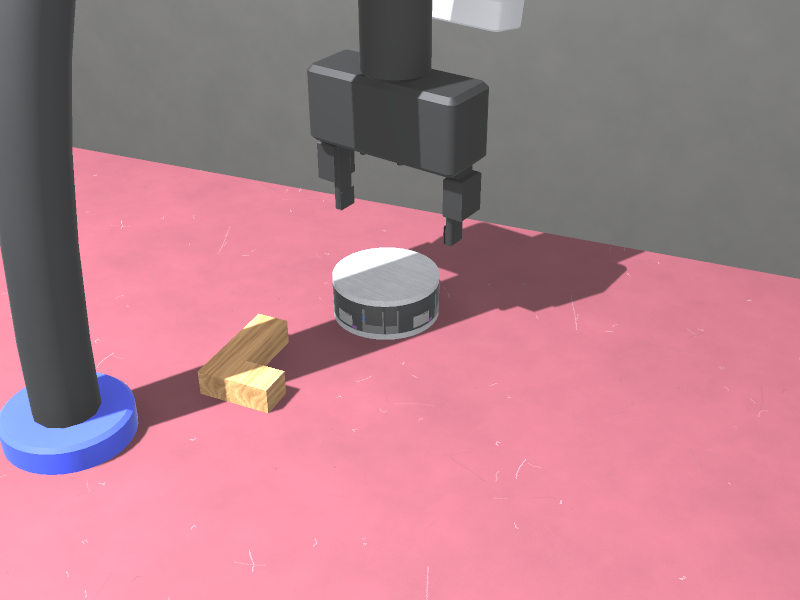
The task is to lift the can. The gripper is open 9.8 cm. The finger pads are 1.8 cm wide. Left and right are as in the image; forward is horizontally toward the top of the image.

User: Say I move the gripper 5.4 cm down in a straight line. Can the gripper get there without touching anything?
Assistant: Yes
